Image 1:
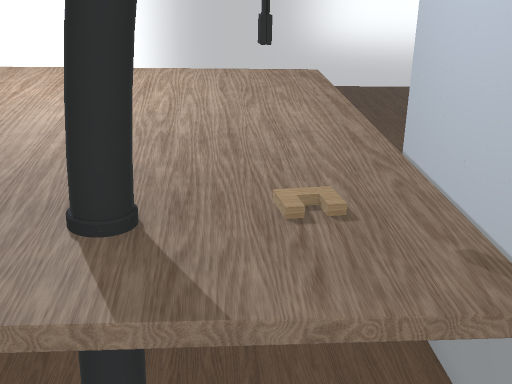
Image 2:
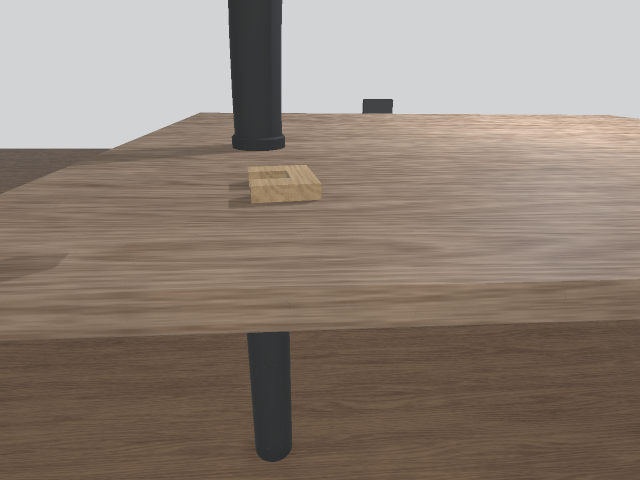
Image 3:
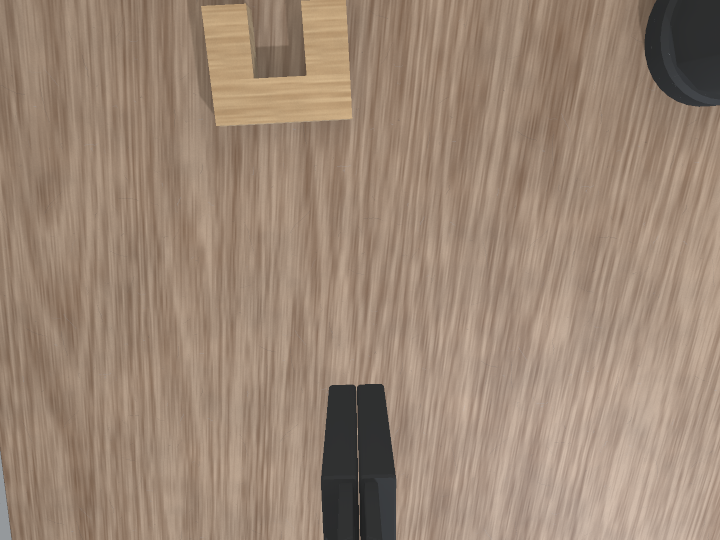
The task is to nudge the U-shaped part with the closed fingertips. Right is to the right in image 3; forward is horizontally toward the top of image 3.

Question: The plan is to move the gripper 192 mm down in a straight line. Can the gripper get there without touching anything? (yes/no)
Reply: yes
